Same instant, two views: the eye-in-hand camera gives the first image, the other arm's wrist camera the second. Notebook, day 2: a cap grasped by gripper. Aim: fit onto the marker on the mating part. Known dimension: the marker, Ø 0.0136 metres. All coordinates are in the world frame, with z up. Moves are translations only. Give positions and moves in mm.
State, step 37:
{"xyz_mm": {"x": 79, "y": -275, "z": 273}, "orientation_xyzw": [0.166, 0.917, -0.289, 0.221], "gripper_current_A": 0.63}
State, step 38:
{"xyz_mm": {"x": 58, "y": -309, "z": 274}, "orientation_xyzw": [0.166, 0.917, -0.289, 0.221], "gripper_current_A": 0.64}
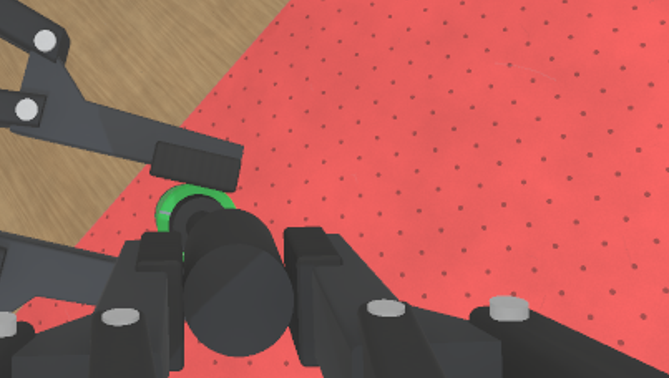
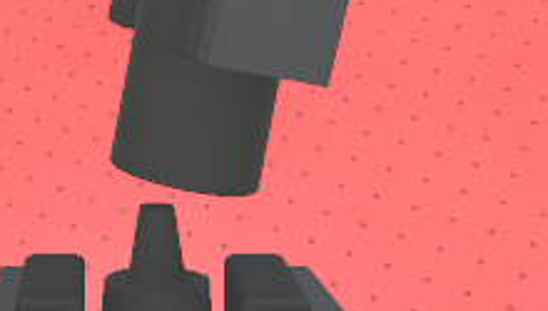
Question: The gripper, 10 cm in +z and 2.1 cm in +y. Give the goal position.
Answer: {"x": 58, "y": -288, "z": 374}
